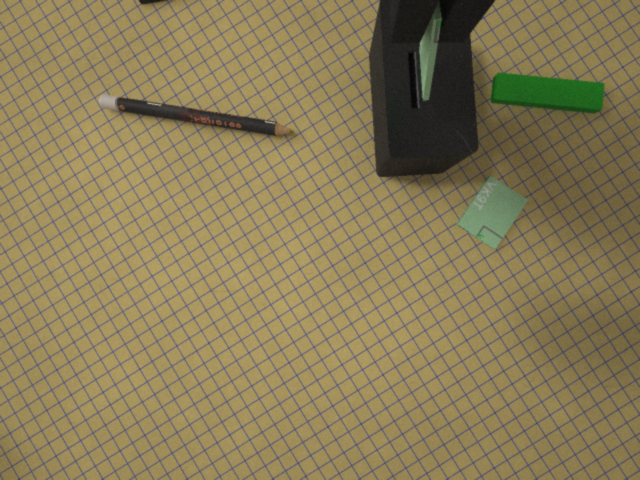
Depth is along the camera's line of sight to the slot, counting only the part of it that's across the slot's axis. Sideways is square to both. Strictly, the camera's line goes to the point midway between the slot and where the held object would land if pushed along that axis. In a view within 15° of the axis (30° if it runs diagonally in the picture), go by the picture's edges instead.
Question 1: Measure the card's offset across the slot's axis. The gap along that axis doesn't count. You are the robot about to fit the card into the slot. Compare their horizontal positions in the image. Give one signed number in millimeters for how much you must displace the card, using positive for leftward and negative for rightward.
+3 mm
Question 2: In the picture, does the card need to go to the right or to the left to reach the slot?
It needs to go to the left.
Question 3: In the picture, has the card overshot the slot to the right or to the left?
It has overshot to the right.
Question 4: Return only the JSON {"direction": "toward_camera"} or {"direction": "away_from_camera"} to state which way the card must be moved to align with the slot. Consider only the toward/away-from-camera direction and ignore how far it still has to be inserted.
{"direction": "away_from_camera"}
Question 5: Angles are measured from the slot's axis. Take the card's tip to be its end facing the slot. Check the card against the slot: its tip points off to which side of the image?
Right
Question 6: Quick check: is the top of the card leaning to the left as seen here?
Yes.
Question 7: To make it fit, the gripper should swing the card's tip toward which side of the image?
Left
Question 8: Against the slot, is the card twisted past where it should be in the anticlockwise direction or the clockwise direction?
clockwise
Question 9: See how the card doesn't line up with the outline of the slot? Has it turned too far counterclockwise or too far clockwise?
clockwise
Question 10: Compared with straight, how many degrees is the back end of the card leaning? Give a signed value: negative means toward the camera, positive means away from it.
+7°
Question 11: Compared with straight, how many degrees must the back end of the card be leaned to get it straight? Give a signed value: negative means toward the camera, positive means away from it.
-7°
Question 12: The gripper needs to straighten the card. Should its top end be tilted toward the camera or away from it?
toward
